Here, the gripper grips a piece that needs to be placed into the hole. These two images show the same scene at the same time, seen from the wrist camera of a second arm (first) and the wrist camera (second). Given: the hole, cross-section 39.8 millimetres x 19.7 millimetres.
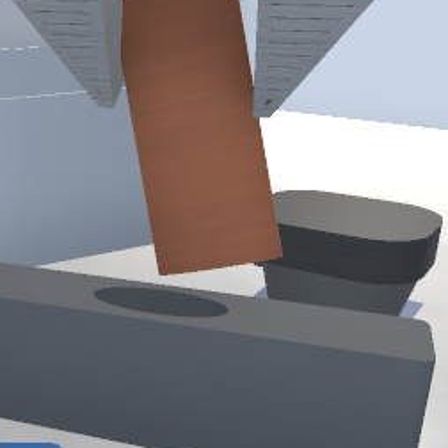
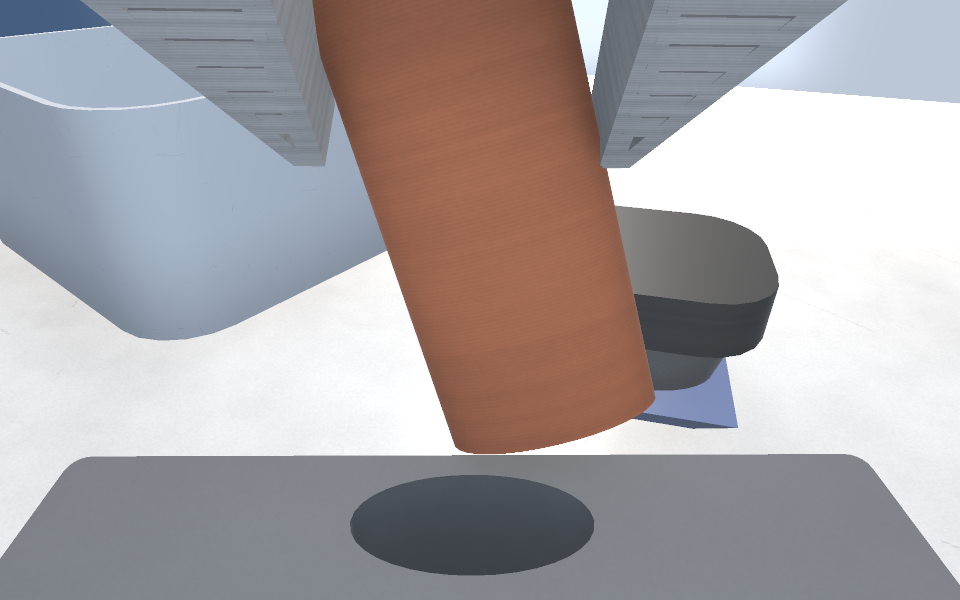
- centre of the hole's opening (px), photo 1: (159, 301)
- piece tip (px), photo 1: (219, 265)
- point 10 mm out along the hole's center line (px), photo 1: (162, 269)
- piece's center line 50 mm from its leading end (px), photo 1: (190, 101)
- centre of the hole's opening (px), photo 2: (472, 521)
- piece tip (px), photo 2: (552, 418)
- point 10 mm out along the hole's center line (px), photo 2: (473, 477)
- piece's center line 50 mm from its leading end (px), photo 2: (474, 140)
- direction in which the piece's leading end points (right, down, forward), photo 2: [0.28, 0.90, 0.33]
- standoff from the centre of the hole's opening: 8.0 mm
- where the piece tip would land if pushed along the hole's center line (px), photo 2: (549, 451)
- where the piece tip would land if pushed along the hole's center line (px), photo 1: (216, 290)
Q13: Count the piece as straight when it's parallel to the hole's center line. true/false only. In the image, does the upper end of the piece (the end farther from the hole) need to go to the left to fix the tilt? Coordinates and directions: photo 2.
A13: false
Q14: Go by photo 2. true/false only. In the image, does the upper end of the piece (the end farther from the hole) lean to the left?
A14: true
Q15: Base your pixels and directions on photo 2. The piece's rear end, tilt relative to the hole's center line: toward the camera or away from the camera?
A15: away
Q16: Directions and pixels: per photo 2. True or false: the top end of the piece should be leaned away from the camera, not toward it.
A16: False
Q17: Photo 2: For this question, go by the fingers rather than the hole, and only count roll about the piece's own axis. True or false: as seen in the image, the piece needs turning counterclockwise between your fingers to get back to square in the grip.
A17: True
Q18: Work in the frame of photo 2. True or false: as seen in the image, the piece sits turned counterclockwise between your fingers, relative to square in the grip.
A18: False
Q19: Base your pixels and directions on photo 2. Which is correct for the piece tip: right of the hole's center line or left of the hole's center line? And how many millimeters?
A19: right, 12.4 mm
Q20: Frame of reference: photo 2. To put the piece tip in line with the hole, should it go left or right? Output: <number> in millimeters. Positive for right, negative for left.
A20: -12.4
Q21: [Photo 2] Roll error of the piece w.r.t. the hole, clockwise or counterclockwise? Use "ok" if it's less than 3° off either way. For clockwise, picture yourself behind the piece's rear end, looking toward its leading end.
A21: ok
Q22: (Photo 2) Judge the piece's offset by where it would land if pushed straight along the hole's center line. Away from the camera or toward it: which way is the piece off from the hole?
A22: away
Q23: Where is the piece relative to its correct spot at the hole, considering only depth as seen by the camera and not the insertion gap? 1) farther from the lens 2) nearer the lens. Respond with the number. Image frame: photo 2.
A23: 1
